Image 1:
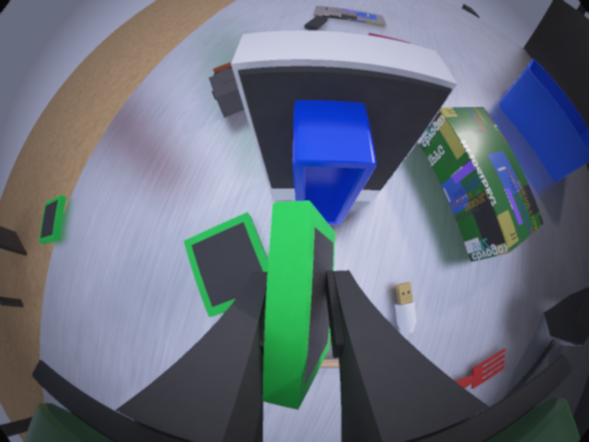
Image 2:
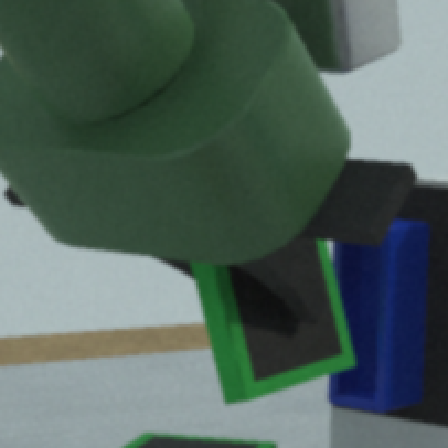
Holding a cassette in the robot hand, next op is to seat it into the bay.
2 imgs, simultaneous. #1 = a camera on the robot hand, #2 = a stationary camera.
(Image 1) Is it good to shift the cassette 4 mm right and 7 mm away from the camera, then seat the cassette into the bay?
No. Swing the cassette's rear end 3° right and 5° toward the camera, pivoting on its leading end. Roll it 15° clockwise, as seen from its rear end. Then make that move, and guide it straight in.
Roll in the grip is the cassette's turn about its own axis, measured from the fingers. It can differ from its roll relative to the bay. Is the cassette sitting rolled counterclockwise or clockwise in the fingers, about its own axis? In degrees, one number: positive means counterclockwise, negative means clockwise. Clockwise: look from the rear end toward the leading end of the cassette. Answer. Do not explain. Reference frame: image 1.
15
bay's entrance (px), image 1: (325, 203)
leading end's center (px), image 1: (313, 220)
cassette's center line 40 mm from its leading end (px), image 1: (306, 347)
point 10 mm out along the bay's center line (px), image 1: (325, 231)
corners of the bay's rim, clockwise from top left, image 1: (306, 168), (362, 169), (335, 223), (303, 222)
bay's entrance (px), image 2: (357, 317)
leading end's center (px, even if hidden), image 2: (329, 294)
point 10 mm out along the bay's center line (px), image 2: (337, 320)
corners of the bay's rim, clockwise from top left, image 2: (341, 232), (380, 236), (374, 401), (335, 394)
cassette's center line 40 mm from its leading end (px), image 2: (238, 319)
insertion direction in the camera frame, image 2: [0.53, -0.13, 0.84]
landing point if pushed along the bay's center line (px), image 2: (345, 292)
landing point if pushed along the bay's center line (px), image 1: (312, 195)
